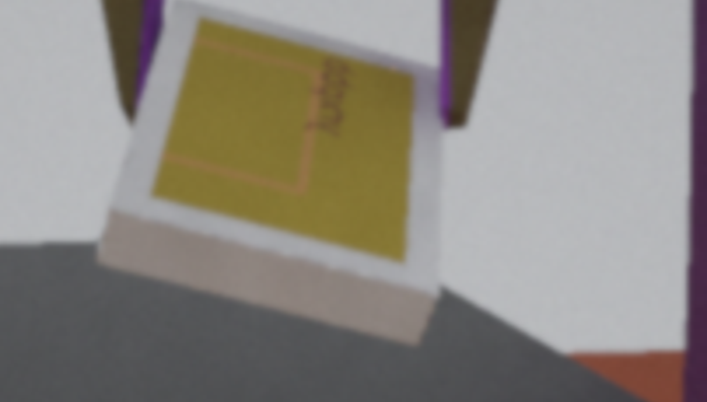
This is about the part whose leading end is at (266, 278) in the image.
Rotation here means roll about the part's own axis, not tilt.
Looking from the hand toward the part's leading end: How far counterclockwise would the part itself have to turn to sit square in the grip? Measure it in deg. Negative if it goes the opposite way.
-18
